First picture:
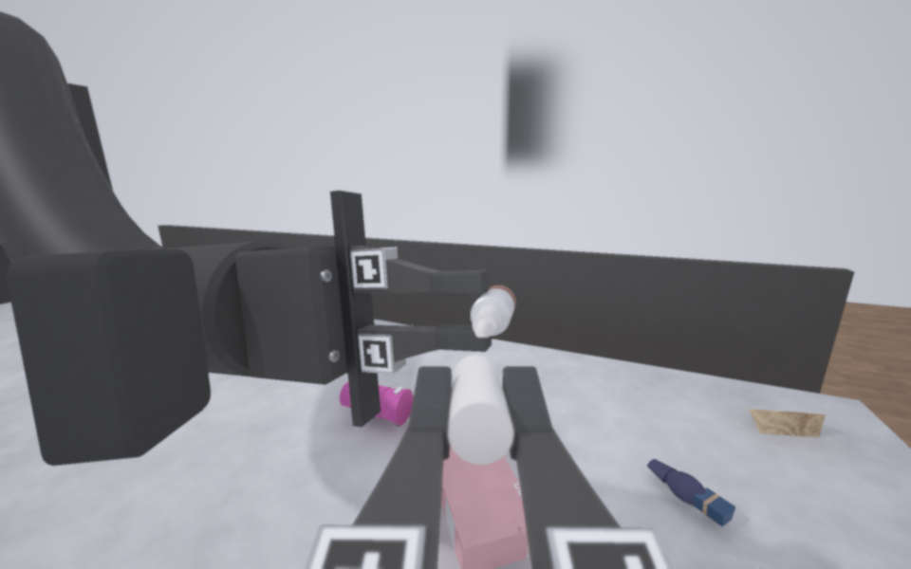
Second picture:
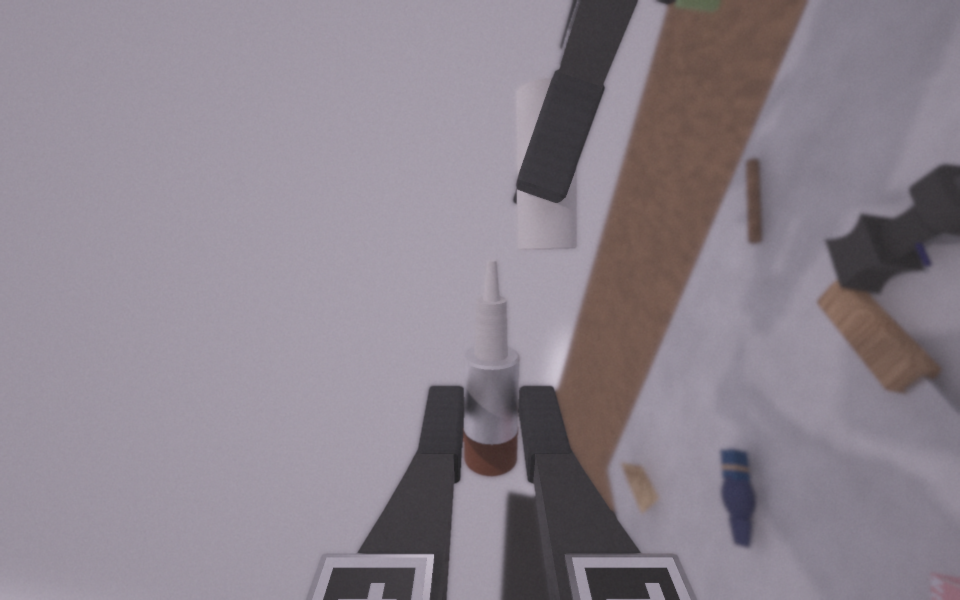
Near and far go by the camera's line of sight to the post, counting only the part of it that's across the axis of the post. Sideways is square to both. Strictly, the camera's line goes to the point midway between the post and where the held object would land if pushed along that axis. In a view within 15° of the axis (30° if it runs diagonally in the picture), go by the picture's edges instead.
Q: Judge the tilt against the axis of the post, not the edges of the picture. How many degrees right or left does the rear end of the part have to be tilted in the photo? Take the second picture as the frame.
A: 2° right.
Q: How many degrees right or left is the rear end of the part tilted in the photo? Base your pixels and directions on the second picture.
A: 2° left.
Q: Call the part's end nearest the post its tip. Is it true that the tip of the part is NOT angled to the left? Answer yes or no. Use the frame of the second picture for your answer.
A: yes
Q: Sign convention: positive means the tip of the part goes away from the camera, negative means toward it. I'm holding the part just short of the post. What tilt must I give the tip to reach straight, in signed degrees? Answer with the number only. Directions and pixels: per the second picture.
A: 11
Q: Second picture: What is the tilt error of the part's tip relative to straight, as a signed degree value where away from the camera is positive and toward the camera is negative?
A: -11°
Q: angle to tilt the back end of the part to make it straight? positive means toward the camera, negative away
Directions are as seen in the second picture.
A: +11°
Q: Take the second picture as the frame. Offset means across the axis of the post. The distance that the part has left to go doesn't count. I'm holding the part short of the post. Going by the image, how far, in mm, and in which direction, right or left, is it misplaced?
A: 12.5 mm, right
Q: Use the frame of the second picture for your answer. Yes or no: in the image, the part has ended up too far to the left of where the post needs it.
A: No
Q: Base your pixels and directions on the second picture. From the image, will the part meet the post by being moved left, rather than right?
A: Yes
